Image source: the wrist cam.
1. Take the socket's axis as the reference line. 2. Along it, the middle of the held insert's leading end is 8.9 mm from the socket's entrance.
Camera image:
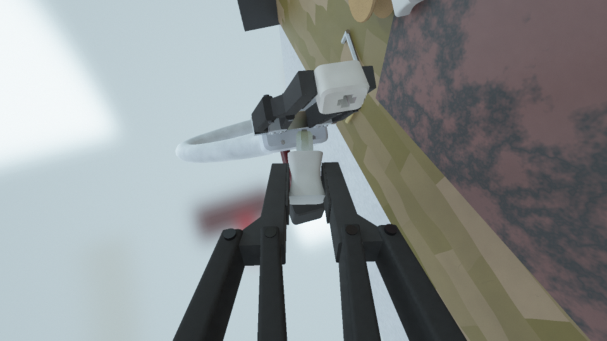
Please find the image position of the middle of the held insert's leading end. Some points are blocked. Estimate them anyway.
(304, 132)
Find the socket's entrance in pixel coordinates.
(346, 101)
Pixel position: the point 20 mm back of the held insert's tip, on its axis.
(305, 163)
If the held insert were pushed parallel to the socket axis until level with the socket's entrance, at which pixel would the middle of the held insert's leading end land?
(301, 119)
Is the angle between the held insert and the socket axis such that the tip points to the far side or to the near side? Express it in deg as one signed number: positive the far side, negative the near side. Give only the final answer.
0
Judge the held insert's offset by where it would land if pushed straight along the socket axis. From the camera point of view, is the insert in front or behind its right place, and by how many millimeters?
Behind, 3.3 mm
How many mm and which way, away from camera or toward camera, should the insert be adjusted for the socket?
3.3 mm toward the camera.
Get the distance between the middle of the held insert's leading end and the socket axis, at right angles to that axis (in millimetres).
28.5
